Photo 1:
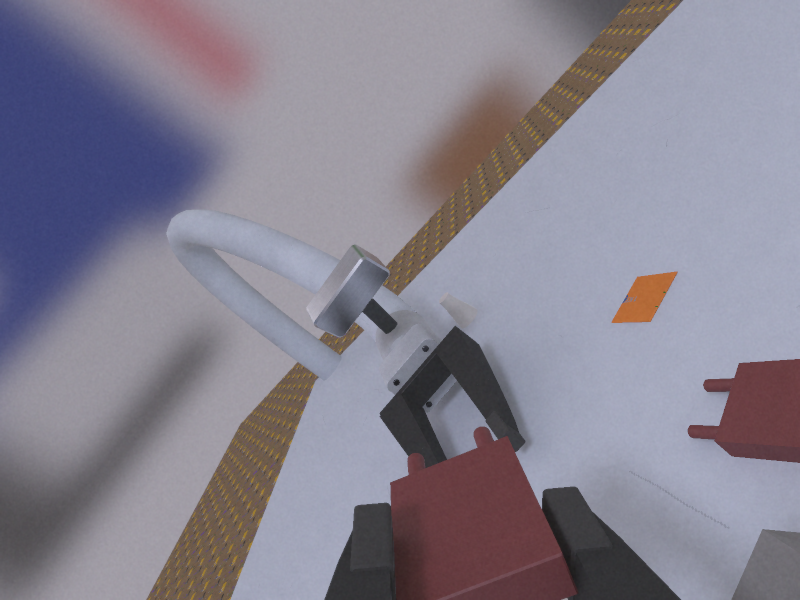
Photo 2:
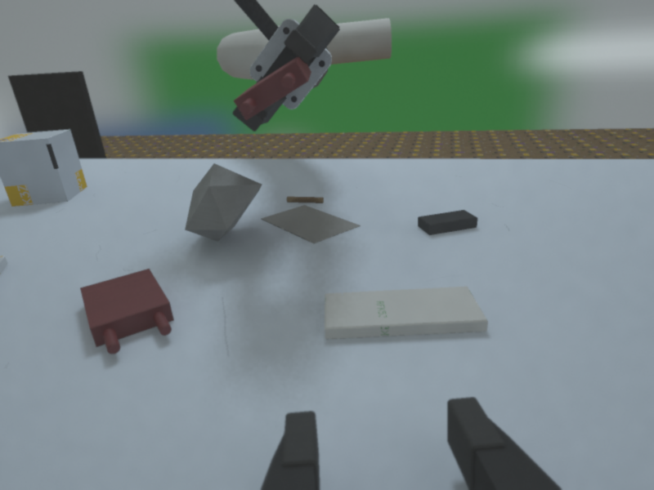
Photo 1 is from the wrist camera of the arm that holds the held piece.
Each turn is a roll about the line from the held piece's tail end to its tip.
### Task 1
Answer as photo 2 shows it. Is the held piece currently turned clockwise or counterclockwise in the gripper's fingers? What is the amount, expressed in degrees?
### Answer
Clockwise, 19 deg
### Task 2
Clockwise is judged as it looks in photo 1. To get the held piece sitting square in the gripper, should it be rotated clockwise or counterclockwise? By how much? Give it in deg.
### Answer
Clockwise, 19 deg
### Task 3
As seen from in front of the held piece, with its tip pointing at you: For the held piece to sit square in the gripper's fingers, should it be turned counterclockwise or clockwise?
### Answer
Counterclockwise
